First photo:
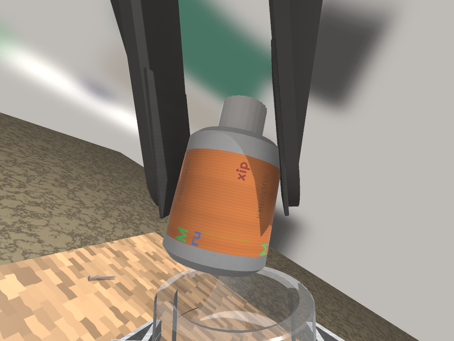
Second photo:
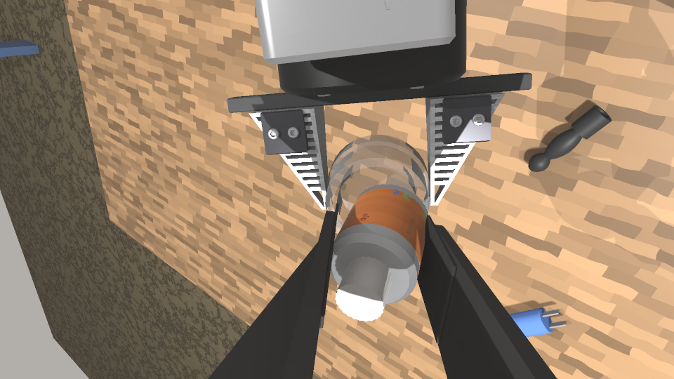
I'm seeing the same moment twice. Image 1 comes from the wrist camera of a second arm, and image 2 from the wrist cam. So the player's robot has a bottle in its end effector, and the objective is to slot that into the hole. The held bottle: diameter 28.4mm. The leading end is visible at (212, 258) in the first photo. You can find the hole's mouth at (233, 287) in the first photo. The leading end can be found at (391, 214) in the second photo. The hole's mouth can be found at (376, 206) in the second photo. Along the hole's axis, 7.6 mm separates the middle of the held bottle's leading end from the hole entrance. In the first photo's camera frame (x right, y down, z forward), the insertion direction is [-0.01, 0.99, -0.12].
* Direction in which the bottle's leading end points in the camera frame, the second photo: [0.31, -0.49, 0.81]
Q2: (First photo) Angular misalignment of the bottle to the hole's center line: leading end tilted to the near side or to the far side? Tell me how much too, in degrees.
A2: Near side, 3°
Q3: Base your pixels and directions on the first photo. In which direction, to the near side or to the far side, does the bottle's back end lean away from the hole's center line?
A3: Far side
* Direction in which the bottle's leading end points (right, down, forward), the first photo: [-0.21, 0.96, -0.18]
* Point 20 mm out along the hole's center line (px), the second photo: (373, 233)
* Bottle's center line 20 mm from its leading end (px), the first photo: (227, 187)
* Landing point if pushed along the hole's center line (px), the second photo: (391, 205)
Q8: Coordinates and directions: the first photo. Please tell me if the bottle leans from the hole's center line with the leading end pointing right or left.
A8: Left
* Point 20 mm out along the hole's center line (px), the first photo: (234, 213)
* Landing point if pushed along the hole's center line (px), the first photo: (212, 287)
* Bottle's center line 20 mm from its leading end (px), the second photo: (379, 247)
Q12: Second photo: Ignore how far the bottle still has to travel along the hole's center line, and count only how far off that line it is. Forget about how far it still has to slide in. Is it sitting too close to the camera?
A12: Yes
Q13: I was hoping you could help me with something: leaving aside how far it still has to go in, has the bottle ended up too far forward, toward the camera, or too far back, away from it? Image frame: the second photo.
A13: forward
